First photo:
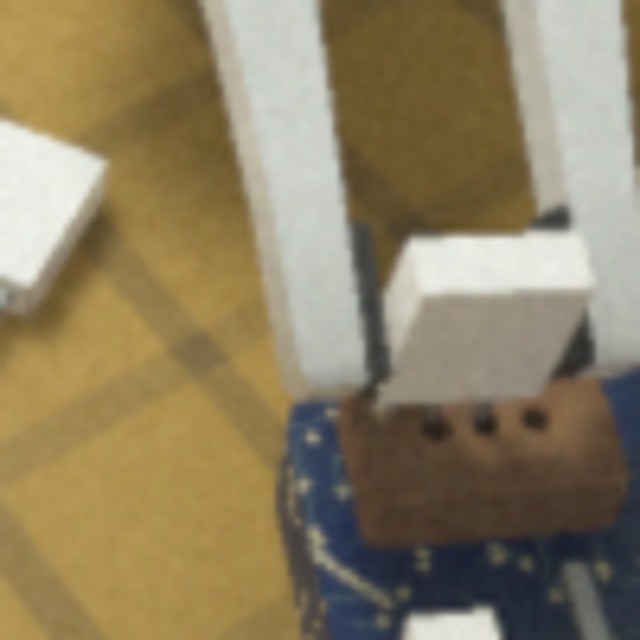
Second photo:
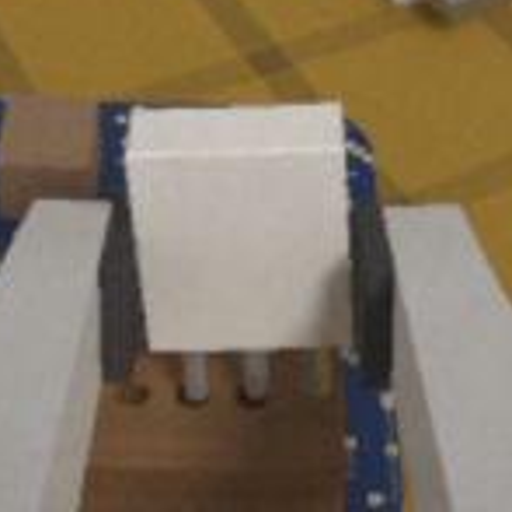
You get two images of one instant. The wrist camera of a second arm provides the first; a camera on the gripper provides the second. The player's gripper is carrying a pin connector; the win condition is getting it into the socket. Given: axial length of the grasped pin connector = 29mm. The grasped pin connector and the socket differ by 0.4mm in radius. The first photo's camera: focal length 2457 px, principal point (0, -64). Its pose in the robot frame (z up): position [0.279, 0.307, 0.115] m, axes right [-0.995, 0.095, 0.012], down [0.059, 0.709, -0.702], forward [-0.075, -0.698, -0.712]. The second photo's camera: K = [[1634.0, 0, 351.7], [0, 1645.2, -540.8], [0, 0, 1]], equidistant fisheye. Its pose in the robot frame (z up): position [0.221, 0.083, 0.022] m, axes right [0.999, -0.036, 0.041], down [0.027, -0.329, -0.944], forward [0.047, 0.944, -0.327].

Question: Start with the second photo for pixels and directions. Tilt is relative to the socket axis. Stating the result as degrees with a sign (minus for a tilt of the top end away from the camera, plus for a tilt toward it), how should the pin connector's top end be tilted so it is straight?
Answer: +6.4°
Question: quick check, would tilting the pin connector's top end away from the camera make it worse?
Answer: yes
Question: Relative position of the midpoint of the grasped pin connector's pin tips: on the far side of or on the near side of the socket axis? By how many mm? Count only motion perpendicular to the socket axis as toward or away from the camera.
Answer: 1 mm to the near side
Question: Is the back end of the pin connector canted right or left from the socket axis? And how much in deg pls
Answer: 3.7° left
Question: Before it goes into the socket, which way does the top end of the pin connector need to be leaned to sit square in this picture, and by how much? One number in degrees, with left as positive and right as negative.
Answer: -3.7°
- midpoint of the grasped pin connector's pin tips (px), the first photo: (431, 411)
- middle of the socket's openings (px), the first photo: (486, 423)
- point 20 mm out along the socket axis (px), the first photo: (518, 304)
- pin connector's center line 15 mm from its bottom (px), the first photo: (467, 337)
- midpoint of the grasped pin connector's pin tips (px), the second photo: (257, 390)
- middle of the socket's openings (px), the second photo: (191, 393)
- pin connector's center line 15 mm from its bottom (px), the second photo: (245, 261)
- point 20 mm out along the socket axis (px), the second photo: (186, 238)
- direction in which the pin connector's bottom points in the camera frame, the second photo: [0.03, 0.97, 0.22]
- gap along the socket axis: 2 mm
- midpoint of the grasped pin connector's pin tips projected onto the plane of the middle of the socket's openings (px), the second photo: (257, 401)
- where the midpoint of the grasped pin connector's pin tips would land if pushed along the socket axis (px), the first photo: (429, 421)
